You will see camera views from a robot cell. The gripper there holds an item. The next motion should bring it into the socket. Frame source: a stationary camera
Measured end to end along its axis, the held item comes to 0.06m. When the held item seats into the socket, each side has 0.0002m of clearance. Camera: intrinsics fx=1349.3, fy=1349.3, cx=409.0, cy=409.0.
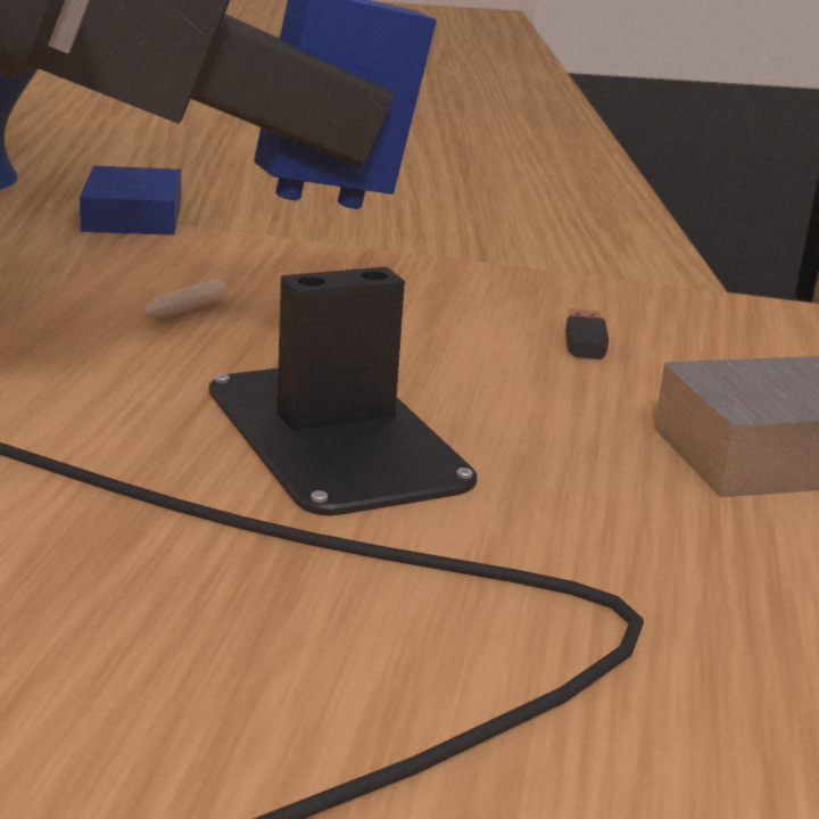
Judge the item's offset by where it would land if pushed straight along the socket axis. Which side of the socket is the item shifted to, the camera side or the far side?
The far side, 13 mm.
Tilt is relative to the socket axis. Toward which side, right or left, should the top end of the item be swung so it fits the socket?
left
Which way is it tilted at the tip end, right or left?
left
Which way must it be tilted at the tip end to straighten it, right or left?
right
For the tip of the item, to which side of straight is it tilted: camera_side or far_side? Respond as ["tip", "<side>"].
["tip", "camera_side"]
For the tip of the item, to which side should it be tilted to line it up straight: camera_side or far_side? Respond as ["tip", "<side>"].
["tip", "far_side"]
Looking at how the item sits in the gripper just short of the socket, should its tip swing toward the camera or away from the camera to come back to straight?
Its tip should swing 4° away from the camera.
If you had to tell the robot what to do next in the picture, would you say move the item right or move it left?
I'd say move it right.
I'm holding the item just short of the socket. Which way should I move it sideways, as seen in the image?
Right.
